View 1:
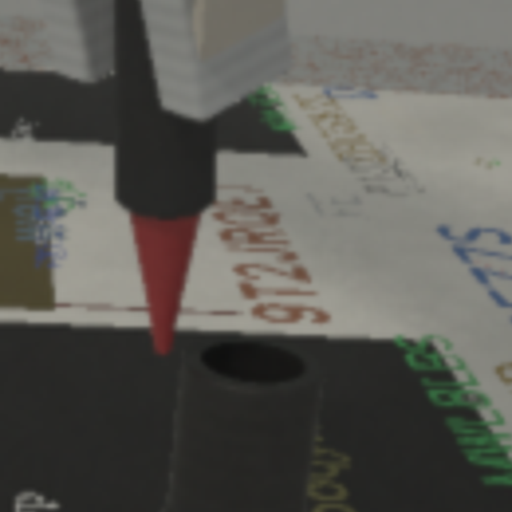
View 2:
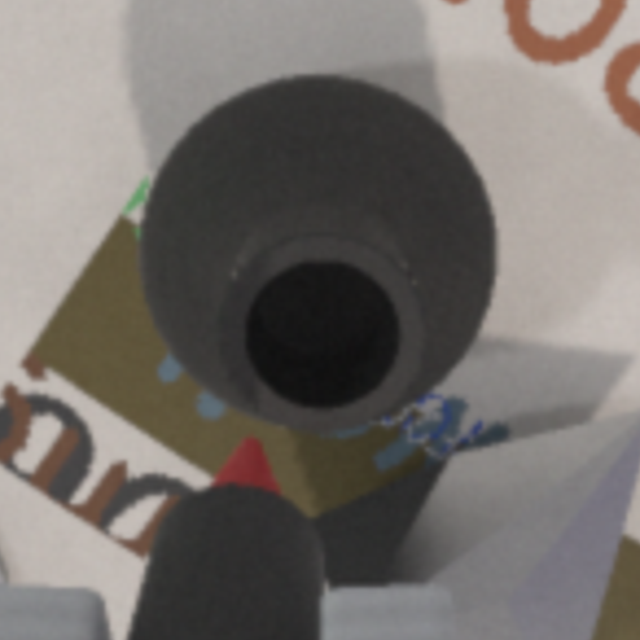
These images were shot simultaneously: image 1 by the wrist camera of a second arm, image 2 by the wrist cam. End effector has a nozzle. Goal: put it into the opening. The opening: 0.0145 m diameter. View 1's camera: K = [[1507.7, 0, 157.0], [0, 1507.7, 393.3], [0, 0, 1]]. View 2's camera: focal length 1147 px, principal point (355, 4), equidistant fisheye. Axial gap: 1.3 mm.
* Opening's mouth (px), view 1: (253, 362)
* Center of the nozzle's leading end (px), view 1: (163, 350)
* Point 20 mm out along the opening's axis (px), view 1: (269, 221)
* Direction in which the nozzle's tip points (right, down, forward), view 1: [-0.01, 0.89, 0.45]
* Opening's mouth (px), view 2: (322, 335)
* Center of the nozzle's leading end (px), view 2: (251, 446)
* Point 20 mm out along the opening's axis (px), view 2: (325, 395)
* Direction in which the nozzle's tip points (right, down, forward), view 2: [-0.04, -0.03, 1.00]
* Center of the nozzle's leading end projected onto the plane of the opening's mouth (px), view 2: (251, 441)
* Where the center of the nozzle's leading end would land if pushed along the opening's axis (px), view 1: (162, 359)

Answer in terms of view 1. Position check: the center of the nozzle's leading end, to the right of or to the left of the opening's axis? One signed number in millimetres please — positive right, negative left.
-12

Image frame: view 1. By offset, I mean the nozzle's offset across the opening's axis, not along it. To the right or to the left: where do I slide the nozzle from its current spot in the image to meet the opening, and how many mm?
To the right, 12 mm

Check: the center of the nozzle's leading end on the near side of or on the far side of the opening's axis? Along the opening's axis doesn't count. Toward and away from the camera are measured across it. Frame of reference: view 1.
Near side

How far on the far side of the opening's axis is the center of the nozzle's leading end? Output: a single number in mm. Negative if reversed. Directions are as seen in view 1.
-2

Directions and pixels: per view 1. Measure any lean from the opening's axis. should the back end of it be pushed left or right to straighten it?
right

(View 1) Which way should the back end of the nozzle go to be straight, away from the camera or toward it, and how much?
Away from the camera, 3.3 degrees.
